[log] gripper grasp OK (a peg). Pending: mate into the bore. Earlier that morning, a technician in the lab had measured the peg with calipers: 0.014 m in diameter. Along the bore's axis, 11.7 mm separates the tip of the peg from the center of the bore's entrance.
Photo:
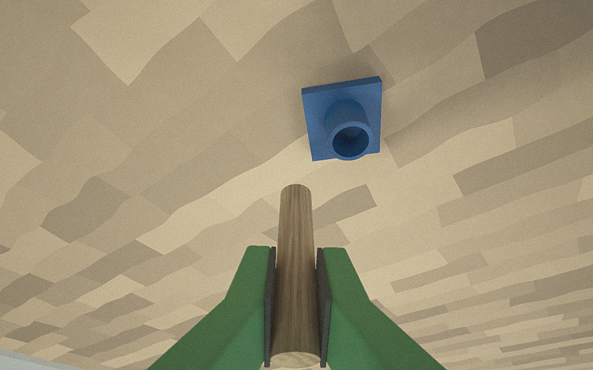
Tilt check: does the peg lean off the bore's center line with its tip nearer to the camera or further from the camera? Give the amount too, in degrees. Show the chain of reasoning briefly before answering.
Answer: Tip at (296, 195)
50 mm back along its center line: (295, 302)
If it were straight, that would be at (295, 302)
The difference has a component of 0.0 px nearer to the camera
At about 1.5 px/mm, that's 0.0 / 1.5 = 0.0 mm
Its tail end leans asin(0.0 / 50) = 0° that way
Answer: 0 degrees

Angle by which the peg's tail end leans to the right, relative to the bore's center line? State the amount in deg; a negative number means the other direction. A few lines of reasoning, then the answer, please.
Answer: Tip at (296, 195)
50 mm back along its center line: (295, 302)
If it were straight, that would be at (295, 302)
The difference has a component of 0.0 px to the left
At about 3.08 px/mm, that's 0.0 / 3.08 = 0.0 mm
Its tail end leans asin(0.0 / 50) = 0° that way
Answer: 0

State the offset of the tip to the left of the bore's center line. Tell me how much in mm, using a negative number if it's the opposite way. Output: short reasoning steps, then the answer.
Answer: Tip at (296, 195), bore at (350, 142)
Gap along the axis ≈ 11.7 mm
Pushed straight in, it lands at (296, 178)
Its miss has a component of 58.0 px to the left
Scale that way ≈ 2.19 px/mm
Offset = 58.0 / 2.19 = 26.5 mm
Answer: 26.5

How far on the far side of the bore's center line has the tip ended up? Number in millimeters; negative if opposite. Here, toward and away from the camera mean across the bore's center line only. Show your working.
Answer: Tip at (296, 195), bore at (350, 142)
Gap along the axis ≈ 11.7 mm
Pushed straight in, it lands at (296, 178)
Its miss has a component of 29.6 px further from the camera
Scale that way ≈ 1.74 px/mm
Offset = 29.6 / 1.74 = 17.0 mm
Answer: 17.0
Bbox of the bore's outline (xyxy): [332, 126, 368, 157]
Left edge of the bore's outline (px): (332, 144)
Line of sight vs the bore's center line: 34 degrees
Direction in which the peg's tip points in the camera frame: [0.00, -0.68, 0.74]
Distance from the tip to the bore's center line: 31.5 mm
